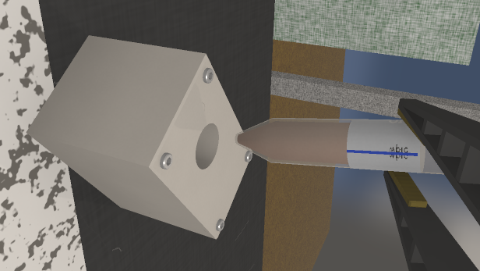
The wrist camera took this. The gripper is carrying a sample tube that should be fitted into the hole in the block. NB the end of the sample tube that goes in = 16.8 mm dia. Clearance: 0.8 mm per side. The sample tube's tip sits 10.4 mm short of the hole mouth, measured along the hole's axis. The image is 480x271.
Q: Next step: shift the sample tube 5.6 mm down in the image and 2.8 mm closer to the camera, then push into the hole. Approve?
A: Not yet. Tilt the sample tube's tail end 9 degrees down in the image and 5 degrees farther from the camera, pivoting on its tip. Then make that move, and slide it straight in.
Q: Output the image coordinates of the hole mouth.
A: (207, 146)
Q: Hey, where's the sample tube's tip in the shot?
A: (237, 138)
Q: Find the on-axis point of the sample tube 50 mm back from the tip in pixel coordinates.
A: (368, 144)
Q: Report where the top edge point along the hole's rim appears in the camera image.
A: (213, 123)
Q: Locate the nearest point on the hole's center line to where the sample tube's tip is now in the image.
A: (231, 152)
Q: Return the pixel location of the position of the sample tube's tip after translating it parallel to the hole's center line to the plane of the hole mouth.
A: (214, 133)
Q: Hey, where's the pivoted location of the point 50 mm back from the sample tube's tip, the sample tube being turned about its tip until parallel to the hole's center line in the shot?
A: (367, 168)
